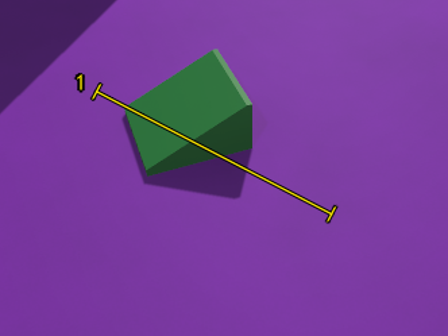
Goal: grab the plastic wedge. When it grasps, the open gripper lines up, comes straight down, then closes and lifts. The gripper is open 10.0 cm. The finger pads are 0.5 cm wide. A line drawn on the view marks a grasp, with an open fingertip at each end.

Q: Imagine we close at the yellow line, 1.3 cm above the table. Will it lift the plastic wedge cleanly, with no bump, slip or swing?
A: No
